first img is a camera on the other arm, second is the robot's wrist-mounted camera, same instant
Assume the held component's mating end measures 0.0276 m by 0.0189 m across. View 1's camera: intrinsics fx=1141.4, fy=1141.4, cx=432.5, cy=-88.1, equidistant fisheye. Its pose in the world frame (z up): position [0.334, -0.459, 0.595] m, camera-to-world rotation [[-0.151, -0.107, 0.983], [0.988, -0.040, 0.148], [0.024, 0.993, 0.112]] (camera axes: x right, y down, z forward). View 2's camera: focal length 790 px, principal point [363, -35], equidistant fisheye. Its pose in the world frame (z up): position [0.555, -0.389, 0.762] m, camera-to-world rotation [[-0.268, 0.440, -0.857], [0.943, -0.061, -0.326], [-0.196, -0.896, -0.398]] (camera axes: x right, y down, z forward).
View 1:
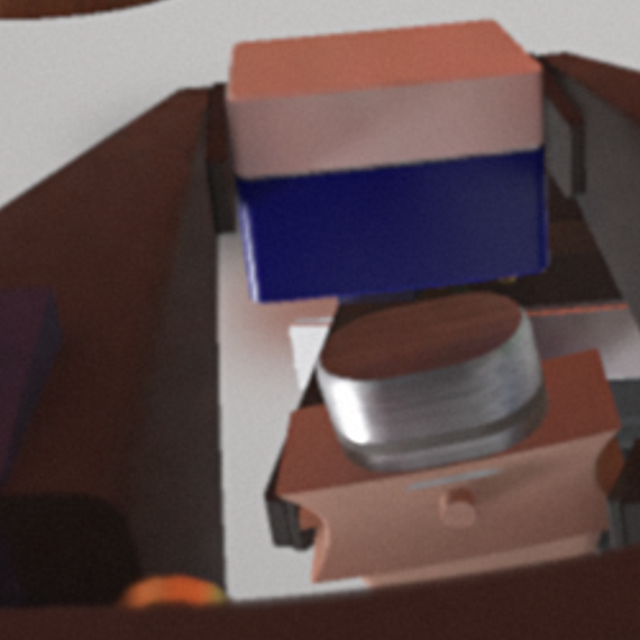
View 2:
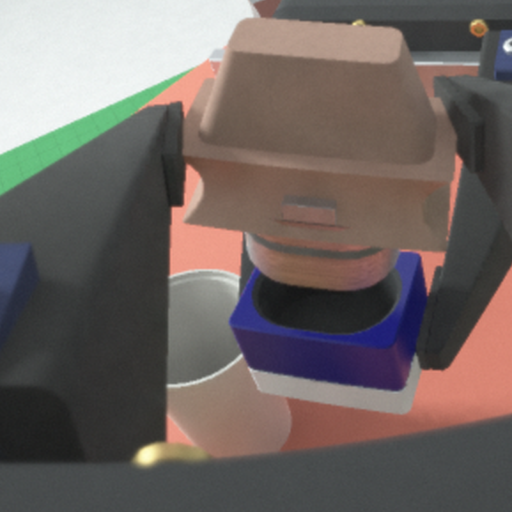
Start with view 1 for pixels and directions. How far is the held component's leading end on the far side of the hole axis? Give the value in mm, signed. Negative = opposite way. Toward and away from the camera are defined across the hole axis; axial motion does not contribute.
2
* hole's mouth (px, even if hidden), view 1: [390, 246]
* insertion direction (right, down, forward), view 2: [0.16, 0.89, 0.42]
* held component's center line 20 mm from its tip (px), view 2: [319, 170]
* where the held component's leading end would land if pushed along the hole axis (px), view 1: [412, 238]
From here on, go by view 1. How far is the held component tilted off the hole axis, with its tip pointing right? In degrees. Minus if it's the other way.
-10
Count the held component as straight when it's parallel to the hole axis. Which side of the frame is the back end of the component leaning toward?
Right
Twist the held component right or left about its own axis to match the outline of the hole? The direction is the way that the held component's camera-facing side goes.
right
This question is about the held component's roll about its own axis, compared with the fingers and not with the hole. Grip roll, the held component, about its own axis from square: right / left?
right
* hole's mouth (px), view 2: [325, 289]
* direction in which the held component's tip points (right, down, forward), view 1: [-0.23, -0.96, -0.15]
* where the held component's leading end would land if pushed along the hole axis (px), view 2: [336, 297]
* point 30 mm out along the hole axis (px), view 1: [407, 452]
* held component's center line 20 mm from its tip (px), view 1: [455, 459]
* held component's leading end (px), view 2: [323, 250]
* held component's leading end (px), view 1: [419, 335]
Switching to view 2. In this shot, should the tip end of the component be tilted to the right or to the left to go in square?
It should be tilted to the right.
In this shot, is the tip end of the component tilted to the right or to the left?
It's tilted to the left.
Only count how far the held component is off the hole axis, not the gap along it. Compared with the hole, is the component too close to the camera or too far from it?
Too close
